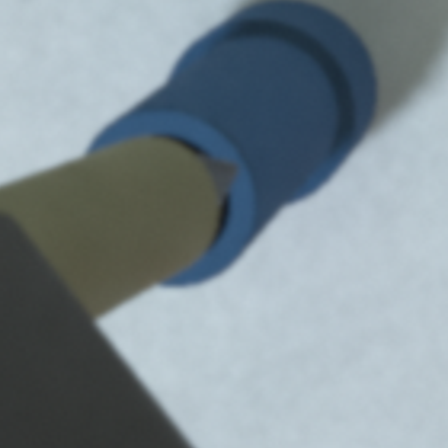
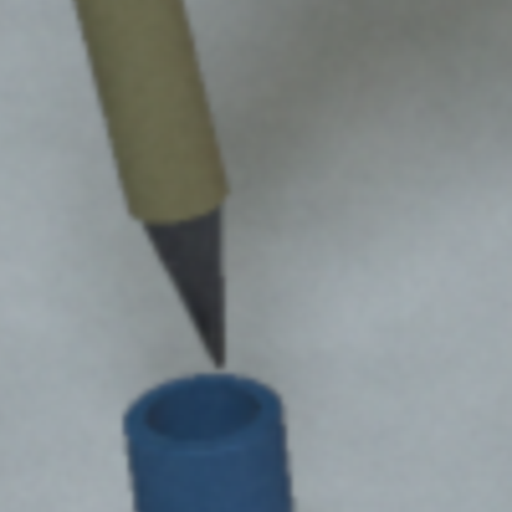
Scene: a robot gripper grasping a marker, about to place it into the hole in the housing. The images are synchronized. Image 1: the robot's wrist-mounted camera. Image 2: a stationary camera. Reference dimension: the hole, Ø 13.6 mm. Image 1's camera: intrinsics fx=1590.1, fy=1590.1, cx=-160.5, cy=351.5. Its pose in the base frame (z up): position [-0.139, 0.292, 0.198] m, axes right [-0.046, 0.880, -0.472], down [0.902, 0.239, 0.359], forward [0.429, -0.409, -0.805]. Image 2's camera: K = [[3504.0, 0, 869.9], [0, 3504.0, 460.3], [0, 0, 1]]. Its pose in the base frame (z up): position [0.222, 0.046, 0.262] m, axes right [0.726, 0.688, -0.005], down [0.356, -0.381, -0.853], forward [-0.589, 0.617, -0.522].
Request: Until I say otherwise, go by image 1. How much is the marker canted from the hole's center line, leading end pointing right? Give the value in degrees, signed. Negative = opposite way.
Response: 3

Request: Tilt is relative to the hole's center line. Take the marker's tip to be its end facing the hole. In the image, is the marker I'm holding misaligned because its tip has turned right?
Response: Yes
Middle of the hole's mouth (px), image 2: [202, 411]
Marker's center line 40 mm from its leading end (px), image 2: [144, 64]
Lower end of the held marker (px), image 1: [232, 168]

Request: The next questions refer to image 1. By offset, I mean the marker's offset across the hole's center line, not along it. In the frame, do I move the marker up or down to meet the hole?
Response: down

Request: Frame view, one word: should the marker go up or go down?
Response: down

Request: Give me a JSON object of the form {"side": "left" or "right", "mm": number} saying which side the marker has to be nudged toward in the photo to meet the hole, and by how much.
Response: {"side": "left", "mm": 6.9}

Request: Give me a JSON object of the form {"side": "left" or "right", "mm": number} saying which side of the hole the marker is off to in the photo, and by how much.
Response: {"side": "right", "mm": 6.9}

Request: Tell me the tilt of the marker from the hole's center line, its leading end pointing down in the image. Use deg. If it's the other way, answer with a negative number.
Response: 6
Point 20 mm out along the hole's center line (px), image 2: [185, 264]
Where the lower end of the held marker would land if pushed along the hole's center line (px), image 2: [221, 376]
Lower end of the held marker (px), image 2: [220, 365]
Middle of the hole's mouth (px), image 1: [163, 200]
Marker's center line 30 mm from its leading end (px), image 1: [115, 223]
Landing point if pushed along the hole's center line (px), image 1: [236, 164]
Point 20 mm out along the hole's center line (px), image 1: [95, 262]

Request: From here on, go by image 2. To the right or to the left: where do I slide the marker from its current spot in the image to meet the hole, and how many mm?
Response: To the left, 2.7 mm

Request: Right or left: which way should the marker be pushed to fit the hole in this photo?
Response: It should be pushed to the left.
